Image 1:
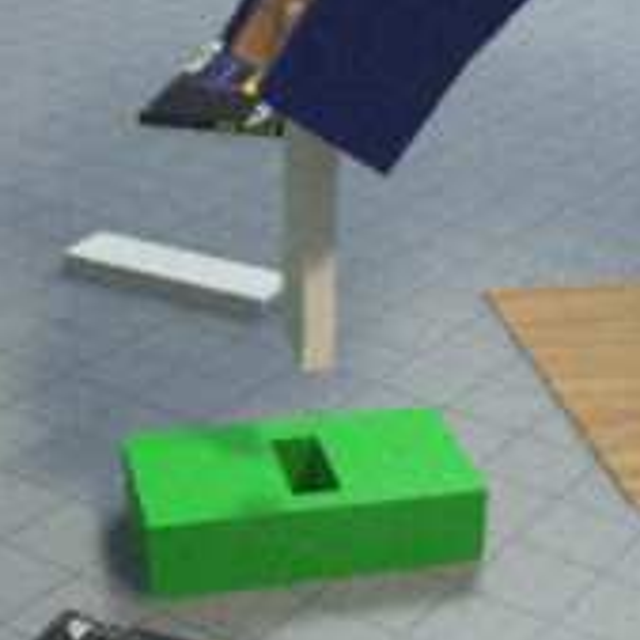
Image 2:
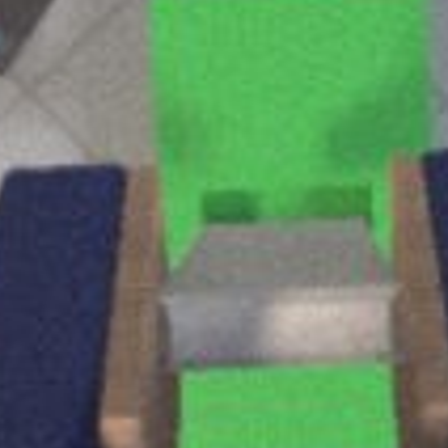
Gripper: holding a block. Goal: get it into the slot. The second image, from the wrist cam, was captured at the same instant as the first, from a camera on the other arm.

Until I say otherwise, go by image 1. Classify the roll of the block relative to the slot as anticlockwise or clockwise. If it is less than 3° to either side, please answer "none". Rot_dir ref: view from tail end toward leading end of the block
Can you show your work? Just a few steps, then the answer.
Across its leading end, its midline runs from [298, 354] to [316, 353]
Matched to the slot, that would run from [298, 354] to [316, 353]
So it's rolled about 0°
Final answer: none
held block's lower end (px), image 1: [307, 354]
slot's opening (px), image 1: [305, 464]
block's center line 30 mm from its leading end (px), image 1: [309, 187]
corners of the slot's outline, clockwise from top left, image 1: [268, 440], [316, 435], [343, 490], [292, 495]
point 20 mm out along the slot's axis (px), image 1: [306, 364]
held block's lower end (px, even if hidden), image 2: [284, 245]
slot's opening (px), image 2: [287, 226]
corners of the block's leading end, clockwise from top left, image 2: [214, 233], [353, 227], [355, 258], [215, 264]
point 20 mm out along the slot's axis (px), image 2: [286, 242]
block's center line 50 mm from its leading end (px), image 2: [281, 313]
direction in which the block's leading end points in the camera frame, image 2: [-0.01, -0.01, 1.00]
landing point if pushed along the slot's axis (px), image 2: [285, 227]
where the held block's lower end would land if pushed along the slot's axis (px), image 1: [305, 465]
